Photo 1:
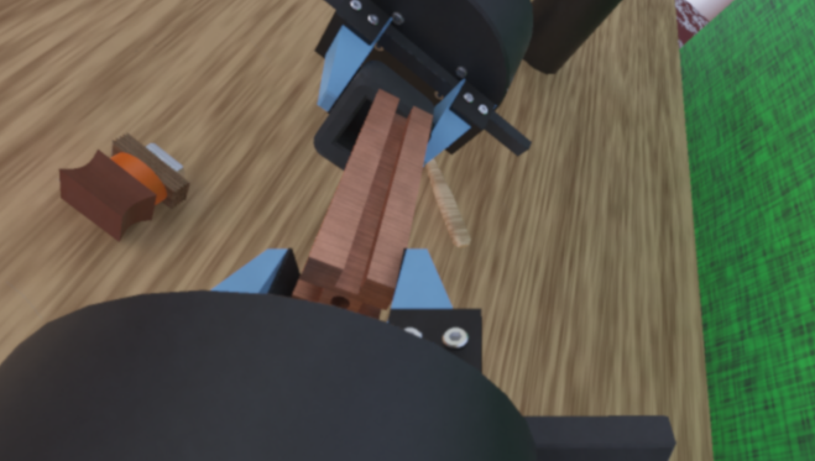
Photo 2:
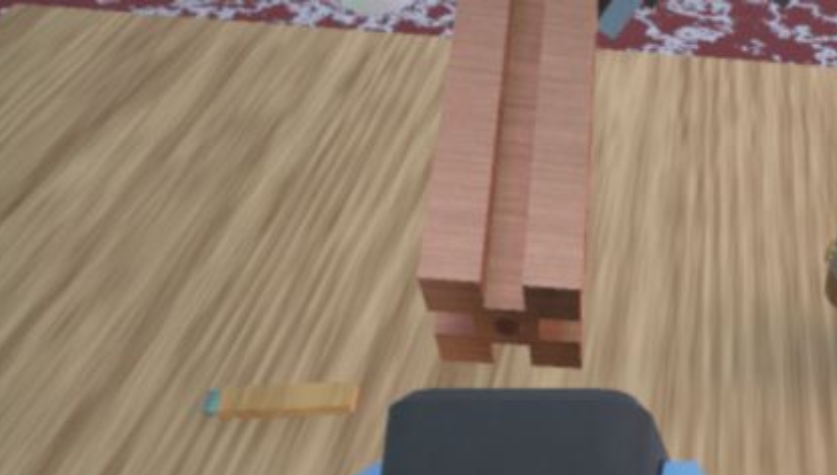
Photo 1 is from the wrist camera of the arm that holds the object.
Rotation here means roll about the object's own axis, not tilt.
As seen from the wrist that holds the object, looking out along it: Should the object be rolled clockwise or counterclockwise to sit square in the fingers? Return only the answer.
Counterclockwise
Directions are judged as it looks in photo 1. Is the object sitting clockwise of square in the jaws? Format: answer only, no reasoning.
Yes
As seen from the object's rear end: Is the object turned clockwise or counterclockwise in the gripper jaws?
Clockwise
